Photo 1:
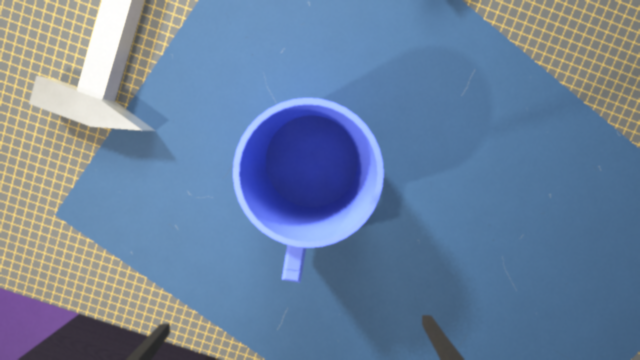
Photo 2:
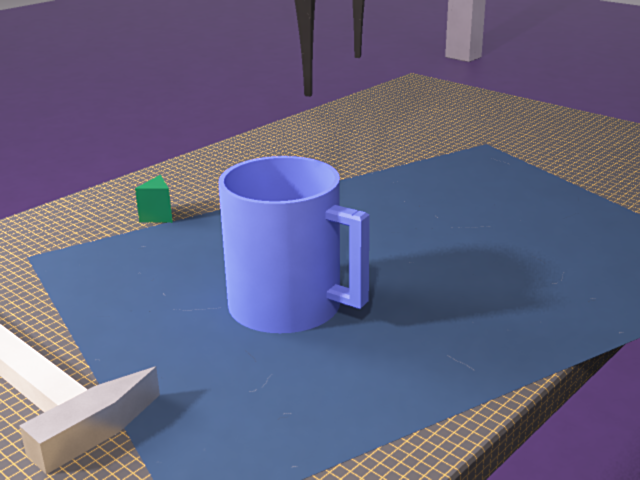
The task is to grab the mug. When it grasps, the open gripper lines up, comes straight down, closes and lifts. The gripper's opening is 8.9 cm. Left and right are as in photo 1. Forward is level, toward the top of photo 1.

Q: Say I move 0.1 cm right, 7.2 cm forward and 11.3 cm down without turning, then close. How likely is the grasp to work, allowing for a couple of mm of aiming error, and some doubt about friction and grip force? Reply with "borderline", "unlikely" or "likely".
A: borderline
